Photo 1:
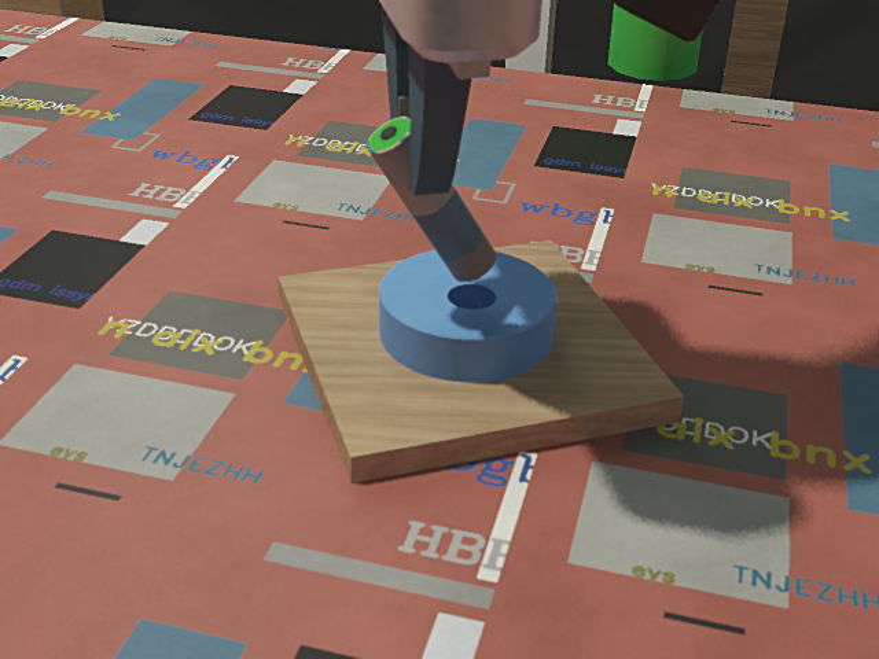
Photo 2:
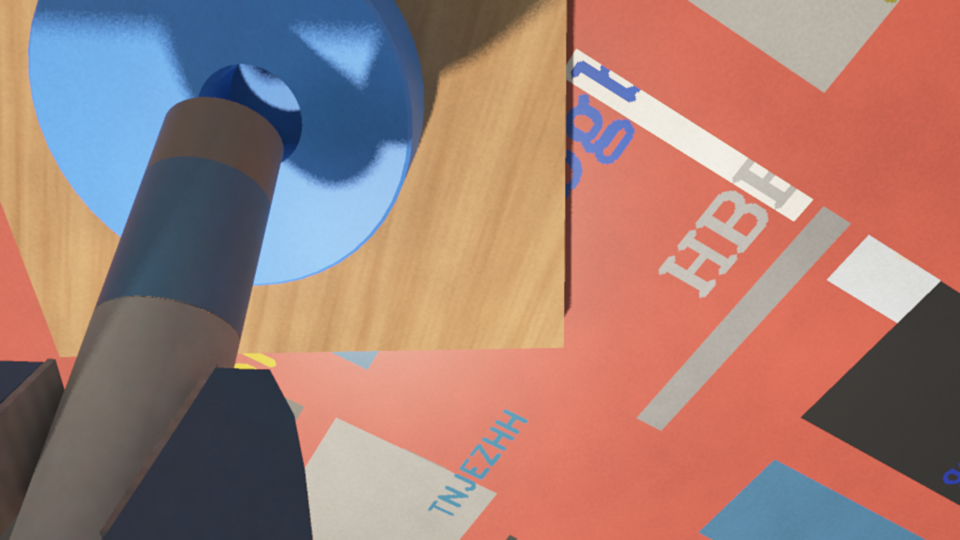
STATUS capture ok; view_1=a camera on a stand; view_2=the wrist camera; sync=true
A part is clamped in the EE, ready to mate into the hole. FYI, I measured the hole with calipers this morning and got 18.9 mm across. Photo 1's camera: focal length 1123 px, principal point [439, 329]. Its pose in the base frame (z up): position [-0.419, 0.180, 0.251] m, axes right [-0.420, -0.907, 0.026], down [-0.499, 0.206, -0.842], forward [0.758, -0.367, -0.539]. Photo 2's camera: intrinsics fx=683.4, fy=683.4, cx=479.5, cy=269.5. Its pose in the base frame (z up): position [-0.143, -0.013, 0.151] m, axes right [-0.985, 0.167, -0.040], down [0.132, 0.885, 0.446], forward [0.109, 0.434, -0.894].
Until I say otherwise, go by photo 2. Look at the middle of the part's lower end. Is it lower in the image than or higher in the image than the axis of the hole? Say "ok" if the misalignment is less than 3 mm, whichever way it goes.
ok
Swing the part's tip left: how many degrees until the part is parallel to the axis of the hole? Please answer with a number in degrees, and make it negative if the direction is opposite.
-1.0
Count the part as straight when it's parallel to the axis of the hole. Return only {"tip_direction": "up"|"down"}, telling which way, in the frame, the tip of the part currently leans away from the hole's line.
{"tip_direction": "up"}
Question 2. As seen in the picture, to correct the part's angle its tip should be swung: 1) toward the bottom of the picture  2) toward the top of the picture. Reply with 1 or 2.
1
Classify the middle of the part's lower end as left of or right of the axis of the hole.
Right
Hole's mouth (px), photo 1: [471, 296]
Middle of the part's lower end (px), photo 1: [475, 265]
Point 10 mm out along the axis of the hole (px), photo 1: [472, 273]
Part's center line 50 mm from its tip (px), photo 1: [410, 166]
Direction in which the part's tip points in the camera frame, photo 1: [0.47, 0.65, 0.60]
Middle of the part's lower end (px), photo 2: [225, 138]
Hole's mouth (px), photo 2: [249, 118]
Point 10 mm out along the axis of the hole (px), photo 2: [229, 133]
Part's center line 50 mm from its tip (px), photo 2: [135, 444]
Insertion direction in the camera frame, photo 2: [0.04, -0.45, 0.89]
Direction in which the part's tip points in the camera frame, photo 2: [0.02, -0.84, 0.54]
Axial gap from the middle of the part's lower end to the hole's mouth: 14 mm
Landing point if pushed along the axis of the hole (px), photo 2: [254, 116]
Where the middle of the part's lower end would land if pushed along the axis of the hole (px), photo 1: [473, 297]
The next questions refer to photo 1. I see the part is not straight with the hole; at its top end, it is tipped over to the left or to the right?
It is tipped to the left.
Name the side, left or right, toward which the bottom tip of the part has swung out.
right
